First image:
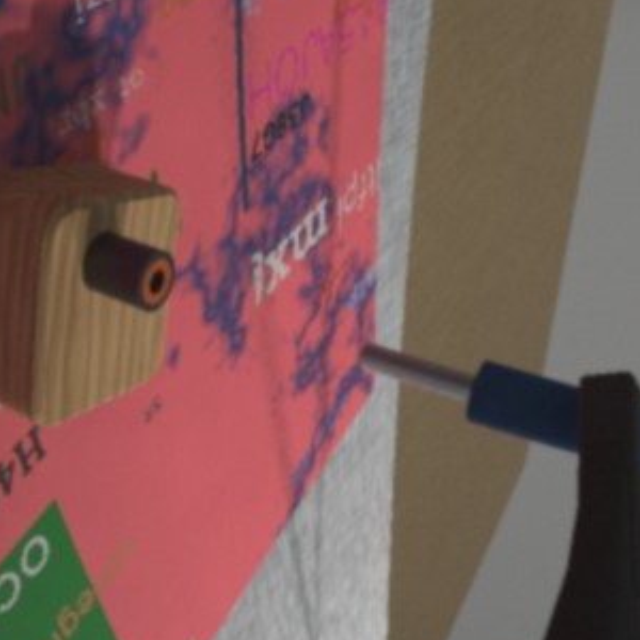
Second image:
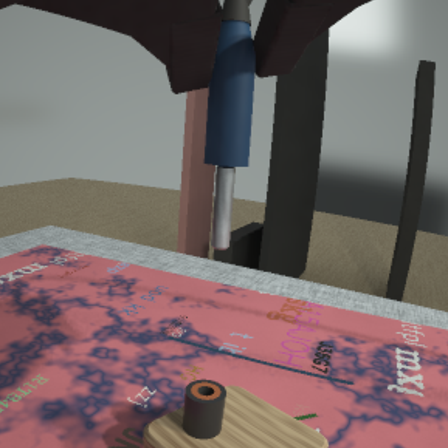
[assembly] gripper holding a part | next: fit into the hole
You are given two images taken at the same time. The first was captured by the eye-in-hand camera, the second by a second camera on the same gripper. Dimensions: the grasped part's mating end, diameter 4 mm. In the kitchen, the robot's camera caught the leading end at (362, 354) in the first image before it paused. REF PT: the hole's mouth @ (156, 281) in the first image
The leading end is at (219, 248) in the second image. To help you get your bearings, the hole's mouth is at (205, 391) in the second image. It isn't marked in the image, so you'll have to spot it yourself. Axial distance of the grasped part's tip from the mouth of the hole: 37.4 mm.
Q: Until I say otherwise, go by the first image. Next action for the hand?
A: It's lined up and straight, so guide it straight in.
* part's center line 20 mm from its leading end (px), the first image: (490, 394)
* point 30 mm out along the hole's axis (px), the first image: (317, 338)
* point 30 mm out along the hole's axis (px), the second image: (216, 280)
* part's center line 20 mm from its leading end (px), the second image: (226, 155)
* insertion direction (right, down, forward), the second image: [-0.06, 0.95, 0.30]
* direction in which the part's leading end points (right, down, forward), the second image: [-0.06, 0.95, 0.30]
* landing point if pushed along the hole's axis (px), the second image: (205, 391)
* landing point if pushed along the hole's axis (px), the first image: (156, 282)
